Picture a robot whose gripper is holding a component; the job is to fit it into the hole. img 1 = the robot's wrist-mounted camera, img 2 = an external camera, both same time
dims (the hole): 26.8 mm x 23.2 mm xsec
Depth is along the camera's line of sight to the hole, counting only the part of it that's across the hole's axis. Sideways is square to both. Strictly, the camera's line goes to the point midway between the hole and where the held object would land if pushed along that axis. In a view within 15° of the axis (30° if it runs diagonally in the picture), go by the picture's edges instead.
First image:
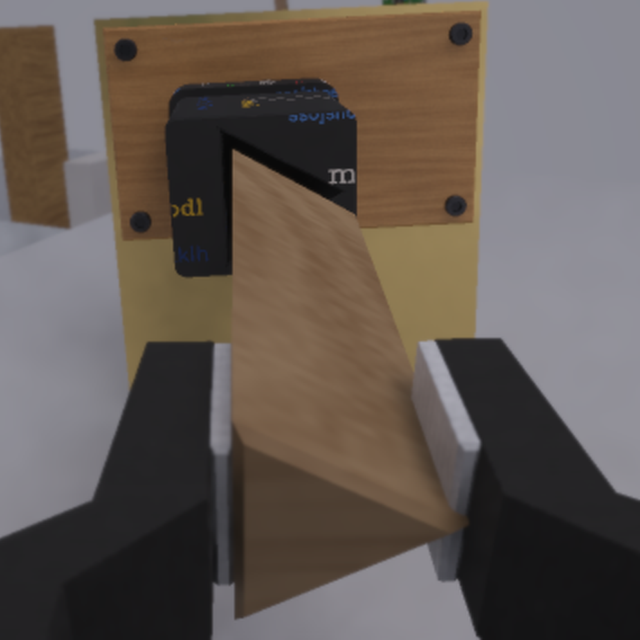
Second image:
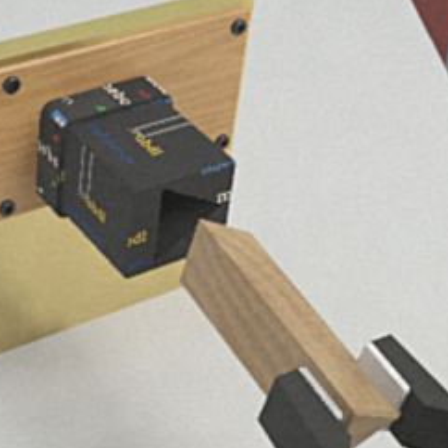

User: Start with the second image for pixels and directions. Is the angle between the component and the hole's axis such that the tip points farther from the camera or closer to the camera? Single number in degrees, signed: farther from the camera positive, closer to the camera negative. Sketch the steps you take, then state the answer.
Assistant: Tip at (208, 242)
50 mm back along its center line: (314, 376)
If it were straight, that would be at (324, 353)
The difference has a component of 11.2 px farther from the camera
At about 2.0 px/mm, that's 11.2 / 2.0 = 5.6 mm
Its rear end leans asin(5.6 / 50) = 6° that way, so its tip points closer to the camera
Answer: -6

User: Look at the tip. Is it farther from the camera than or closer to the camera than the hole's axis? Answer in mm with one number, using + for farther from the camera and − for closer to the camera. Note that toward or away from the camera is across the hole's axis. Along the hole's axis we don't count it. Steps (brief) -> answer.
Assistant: The second image: tip at (208, 242), hole at (180, 219)
The first image: tip at (273, 212), hole at (263, 196)
Let g be the gap along the axis, d the offset away from the second image's camera, and s the offset downward in the second image
s ≈ -0.8 mm
In the second image it looks 9.8 mm out along the axis: 0.79 g + 0.62 d = 9.8
In the first image it looks 3.2 mm out along the axis: 0.25 g + 0.83 d + 0.5 s = 3.2
Solving: g = 11.8 mm, d = 0.8 mm
Answer: 0.8

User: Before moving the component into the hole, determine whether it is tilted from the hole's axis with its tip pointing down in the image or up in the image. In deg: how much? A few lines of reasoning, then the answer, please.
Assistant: Tip at (208, 242)
50 mm back along its center line: (314, 376)
If it were straight, that would be at (324, 353)
The difference has a component of 23.7 px down in the image
At about 3.93 px/mm, that's 23.7 / 3.93 = 6.0 mm
Its rear end leans asin(6.0 / 50) = 7° that way, so its tip points up in the image
Answer: 7° up

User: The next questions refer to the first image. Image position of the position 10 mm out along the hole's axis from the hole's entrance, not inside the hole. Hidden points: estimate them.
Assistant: (266, 210)

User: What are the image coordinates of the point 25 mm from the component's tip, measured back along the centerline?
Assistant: (282, 285)

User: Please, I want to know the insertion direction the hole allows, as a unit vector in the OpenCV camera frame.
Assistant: [-0.03, -0.25, 0.97]

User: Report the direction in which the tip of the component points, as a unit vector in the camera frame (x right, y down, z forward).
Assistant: [-0.02, -0.41, 0.91]

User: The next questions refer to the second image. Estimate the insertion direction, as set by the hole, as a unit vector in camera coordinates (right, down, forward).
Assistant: [-0.51, -0.48, 0.72]

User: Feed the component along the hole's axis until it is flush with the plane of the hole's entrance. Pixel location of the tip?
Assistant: (183, 219)

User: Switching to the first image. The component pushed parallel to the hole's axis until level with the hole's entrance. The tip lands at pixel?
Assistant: (269, 196)
